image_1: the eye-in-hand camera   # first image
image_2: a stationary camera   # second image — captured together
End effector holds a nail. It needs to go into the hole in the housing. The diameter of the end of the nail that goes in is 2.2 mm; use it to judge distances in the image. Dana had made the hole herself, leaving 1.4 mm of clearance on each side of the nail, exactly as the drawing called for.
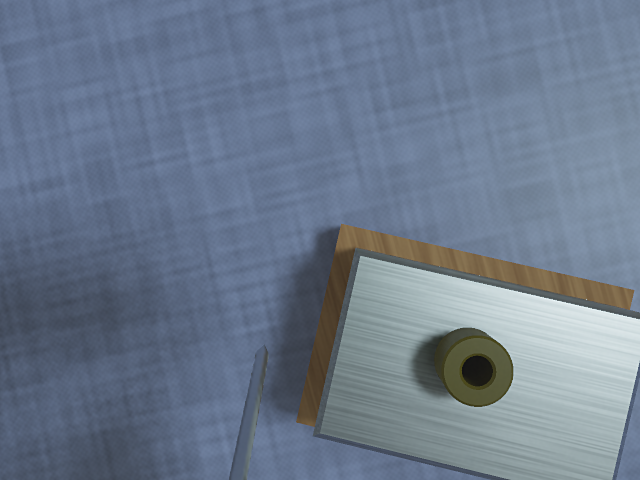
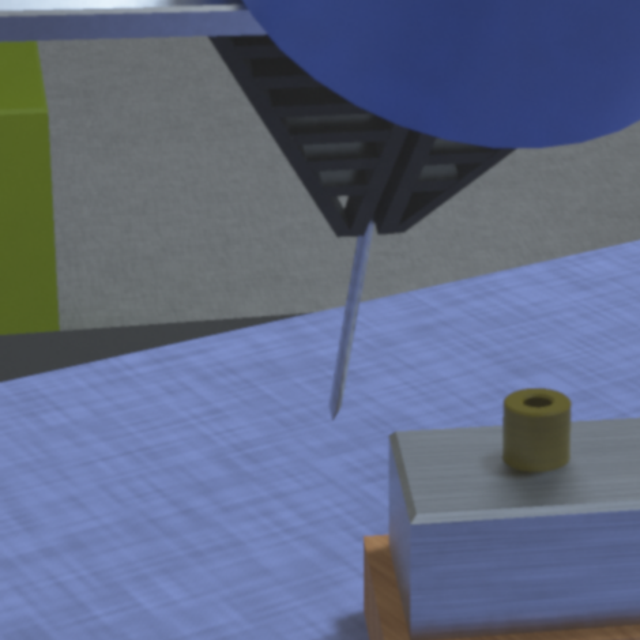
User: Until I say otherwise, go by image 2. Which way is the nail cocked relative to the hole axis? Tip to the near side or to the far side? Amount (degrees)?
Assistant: 18° to the far side

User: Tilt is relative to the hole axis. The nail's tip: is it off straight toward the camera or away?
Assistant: Away, by 18°.

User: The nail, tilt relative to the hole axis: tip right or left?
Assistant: left

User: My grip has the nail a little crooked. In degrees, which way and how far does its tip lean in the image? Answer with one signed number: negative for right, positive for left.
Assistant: 9°

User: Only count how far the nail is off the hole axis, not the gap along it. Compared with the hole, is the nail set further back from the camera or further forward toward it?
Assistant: Further forward

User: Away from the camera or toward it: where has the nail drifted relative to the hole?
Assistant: Toward it
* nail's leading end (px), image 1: (263, 345)
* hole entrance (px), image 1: (477, 371)
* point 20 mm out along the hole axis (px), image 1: (503, 399)
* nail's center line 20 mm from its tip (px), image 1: (250, 413)
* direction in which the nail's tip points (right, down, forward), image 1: [0.02, -0.33, 0.94]
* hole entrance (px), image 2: (537, 400)
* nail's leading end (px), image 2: (332, 419)
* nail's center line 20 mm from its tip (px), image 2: (348, 328)
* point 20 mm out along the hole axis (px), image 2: (539, 291)
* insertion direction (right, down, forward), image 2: [-0.04, 0.95, 0.32]
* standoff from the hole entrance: 0.2 mm
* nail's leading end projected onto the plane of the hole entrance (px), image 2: (332, 420)
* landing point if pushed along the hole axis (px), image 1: (264, 345)
